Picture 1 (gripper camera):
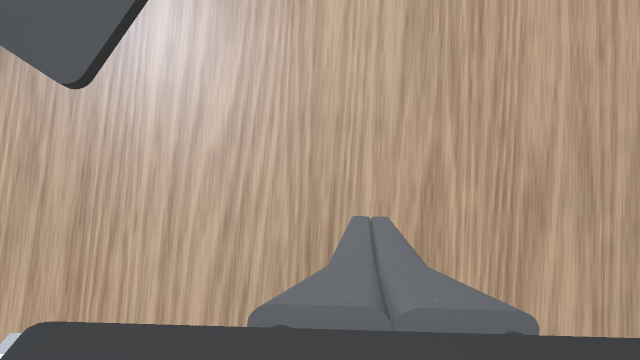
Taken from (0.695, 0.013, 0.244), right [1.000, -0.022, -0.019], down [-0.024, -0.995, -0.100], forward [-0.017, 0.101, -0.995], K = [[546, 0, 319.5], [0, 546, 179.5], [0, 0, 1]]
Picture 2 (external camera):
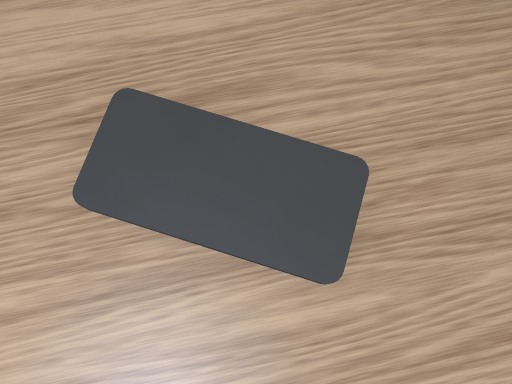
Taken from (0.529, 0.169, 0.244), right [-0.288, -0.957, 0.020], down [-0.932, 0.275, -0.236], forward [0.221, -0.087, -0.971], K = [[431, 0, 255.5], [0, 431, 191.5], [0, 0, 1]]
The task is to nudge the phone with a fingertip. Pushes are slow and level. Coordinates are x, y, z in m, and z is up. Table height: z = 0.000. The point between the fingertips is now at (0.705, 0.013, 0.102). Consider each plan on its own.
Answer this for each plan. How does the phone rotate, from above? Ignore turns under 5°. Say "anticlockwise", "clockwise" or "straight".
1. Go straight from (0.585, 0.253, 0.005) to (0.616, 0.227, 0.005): clockwise
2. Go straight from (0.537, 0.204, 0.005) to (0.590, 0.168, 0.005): straight
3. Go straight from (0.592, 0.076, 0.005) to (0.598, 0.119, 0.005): clockwise
